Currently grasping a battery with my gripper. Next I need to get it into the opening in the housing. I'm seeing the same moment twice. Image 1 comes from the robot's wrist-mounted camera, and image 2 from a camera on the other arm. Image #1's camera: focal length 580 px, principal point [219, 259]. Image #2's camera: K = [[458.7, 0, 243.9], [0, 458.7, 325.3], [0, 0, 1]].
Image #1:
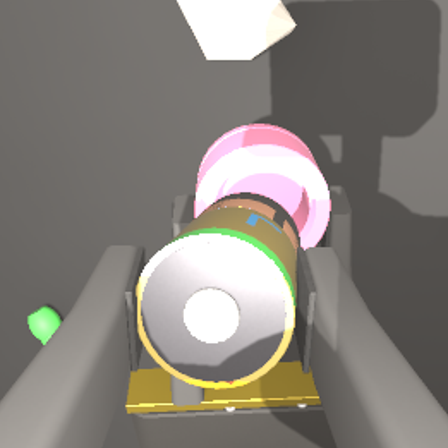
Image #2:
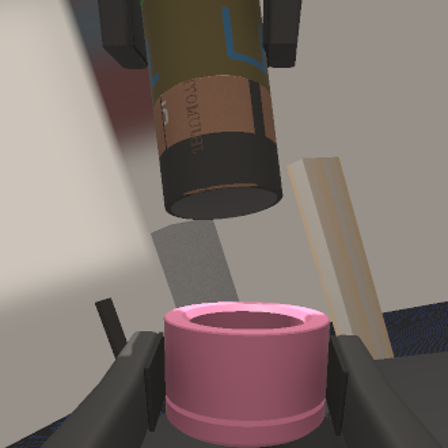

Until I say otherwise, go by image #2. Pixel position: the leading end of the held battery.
[224, 205]
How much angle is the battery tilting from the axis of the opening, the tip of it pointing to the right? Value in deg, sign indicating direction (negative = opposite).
7
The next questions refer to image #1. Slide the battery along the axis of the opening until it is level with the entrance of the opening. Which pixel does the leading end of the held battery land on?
[242, 208]
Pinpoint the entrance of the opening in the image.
[262, 211]
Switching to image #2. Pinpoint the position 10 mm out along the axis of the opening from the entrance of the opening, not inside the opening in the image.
[247, 280]
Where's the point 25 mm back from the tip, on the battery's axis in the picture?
[213, 116]
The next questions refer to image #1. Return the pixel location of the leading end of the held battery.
[245, 246]
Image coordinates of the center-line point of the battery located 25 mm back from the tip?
[235, 268]
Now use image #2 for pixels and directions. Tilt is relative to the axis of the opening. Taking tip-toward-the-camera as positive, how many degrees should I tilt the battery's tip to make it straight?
-13 degrees
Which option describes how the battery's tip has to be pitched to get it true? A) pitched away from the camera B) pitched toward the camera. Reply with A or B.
A
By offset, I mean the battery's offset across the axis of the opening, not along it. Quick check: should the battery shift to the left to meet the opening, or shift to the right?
It should shift to the right.
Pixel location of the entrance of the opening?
[246, 315]
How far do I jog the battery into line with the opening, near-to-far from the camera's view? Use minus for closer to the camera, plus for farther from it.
-2 mm
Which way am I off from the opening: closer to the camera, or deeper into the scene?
Deeper into the scene.
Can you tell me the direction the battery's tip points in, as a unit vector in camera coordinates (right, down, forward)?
[0.12, 0.99, -0.01]
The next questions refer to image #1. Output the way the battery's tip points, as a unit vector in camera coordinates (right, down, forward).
[0.15, -0.25, 0.96]
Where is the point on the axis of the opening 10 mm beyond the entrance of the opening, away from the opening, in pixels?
[264, 222]
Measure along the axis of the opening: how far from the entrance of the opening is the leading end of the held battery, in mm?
31 mm
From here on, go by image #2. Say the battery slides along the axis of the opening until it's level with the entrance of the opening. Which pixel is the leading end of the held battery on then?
[223, 313]
